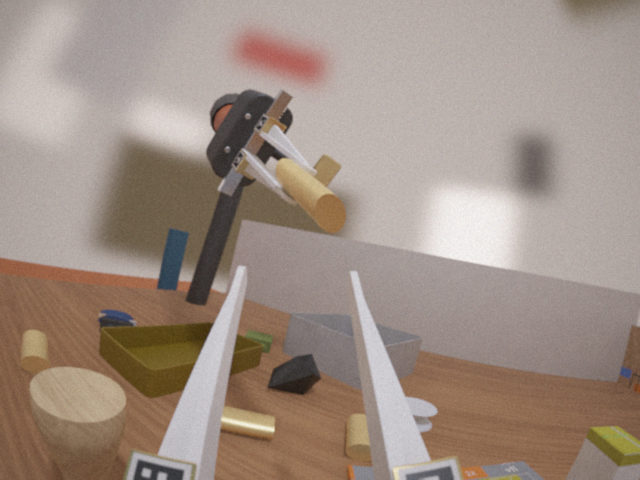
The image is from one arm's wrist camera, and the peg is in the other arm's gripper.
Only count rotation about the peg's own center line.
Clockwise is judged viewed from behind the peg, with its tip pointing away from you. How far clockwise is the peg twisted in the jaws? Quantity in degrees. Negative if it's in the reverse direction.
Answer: -26
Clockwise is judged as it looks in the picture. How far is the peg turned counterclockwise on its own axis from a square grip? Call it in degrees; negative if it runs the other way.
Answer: -26
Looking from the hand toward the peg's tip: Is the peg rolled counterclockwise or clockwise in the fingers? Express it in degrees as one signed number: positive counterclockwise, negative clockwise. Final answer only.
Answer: 26
